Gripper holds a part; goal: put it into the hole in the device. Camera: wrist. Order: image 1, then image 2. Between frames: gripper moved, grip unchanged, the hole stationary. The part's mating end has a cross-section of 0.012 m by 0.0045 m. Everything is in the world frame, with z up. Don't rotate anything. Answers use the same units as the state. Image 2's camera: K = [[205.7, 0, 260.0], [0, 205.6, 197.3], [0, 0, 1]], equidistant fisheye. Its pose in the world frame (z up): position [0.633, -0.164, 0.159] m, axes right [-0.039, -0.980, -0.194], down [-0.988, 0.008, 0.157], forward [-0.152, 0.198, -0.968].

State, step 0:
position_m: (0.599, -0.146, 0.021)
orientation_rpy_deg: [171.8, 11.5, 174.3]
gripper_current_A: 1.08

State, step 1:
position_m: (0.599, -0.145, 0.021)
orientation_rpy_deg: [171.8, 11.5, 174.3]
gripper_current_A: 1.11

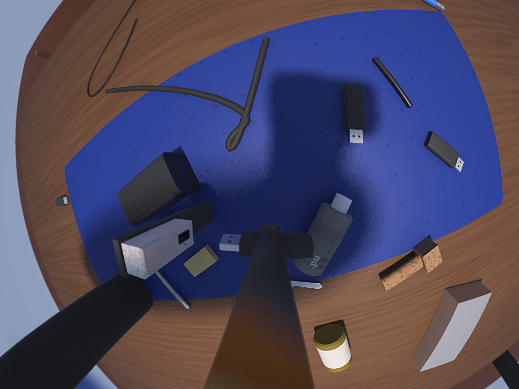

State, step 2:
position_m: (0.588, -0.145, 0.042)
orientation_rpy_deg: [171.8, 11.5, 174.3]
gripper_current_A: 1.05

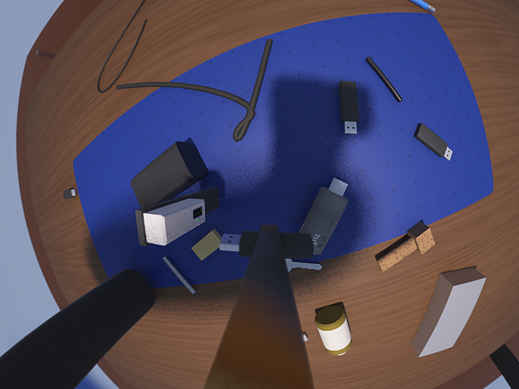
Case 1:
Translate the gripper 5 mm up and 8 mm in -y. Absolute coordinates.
(0.588, -0.153, 0.047)

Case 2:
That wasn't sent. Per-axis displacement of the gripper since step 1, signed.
(-0.011, 0.000, 0.021)
